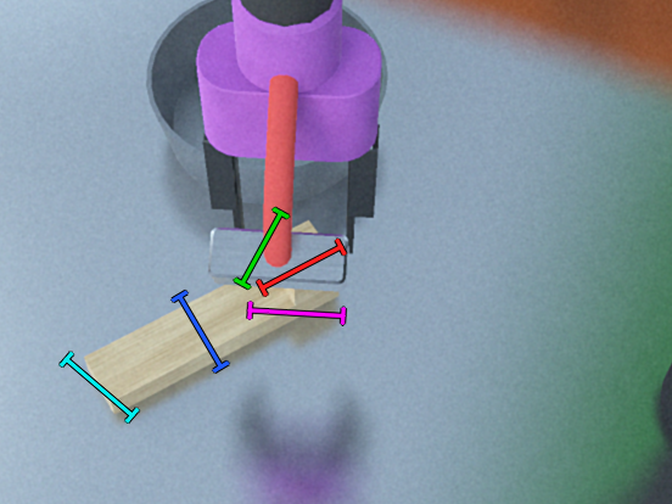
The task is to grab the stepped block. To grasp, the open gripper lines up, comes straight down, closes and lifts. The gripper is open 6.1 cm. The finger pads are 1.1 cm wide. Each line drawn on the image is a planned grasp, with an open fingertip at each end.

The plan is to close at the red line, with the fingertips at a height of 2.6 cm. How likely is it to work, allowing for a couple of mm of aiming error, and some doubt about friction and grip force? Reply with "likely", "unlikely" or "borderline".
likely
